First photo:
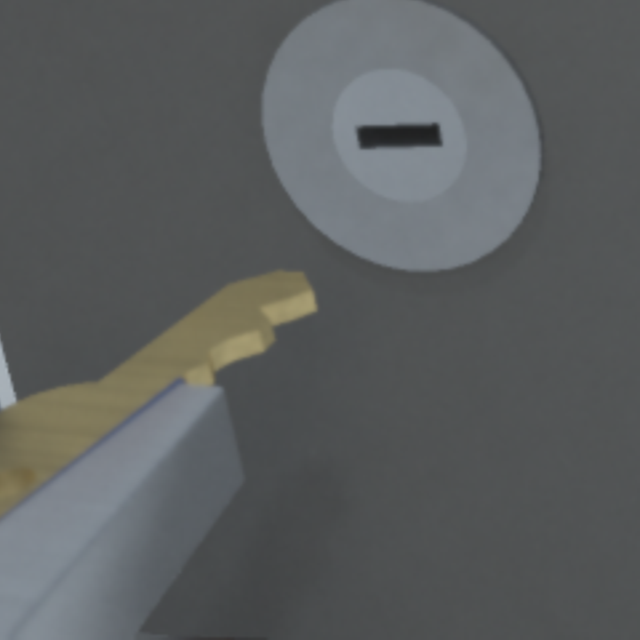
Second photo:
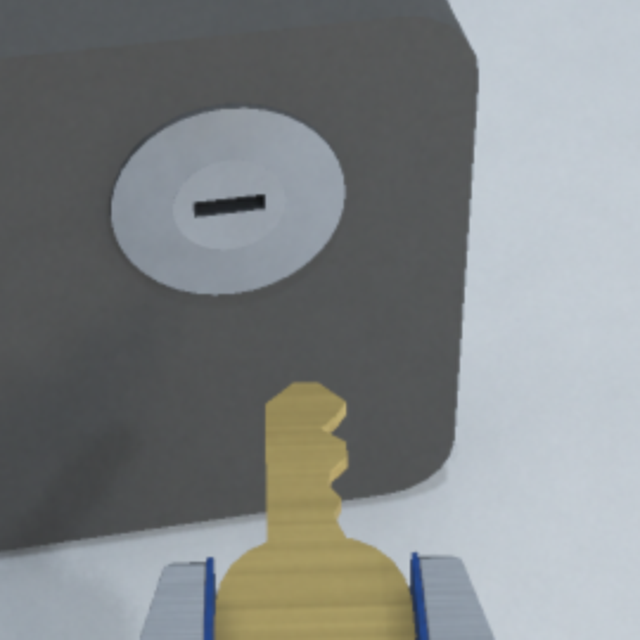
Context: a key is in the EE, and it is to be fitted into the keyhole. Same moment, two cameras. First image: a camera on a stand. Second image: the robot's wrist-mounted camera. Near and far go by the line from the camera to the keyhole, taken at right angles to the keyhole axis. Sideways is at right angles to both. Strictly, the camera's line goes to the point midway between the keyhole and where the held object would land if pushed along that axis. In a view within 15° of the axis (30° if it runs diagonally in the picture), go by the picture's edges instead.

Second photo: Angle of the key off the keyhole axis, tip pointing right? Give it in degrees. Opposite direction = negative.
8

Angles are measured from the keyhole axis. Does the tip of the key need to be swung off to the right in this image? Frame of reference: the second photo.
No.

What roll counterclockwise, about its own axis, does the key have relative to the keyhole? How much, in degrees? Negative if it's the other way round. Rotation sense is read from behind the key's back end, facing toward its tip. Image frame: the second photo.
0
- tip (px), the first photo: (292, 281)
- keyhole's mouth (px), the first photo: (399, 136)
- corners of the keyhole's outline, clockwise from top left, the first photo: (355, 126), (439, 122), (443, 146), (359, 149)
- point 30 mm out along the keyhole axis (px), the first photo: (266, 265)
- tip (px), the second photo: (305, 388)
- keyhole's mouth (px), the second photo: (229, 205)
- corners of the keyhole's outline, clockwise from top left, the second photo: (193, 202), (264, 193), (265, 209), (194, 217)
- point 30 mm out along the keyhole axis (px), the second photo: (263, 372)
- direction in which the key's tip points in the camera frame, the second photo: [-0.01, -0.55, 0.84]
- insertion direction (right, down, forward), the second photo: [-0.16, -0.54, 0.83]
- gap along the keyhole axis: 33.3 mm
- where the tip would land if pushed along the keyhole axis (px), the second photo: (261, 202)
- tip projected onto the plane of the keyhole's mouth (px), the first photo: (436, 135)

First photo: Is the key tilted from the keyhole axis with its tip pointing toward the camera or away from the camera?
toward
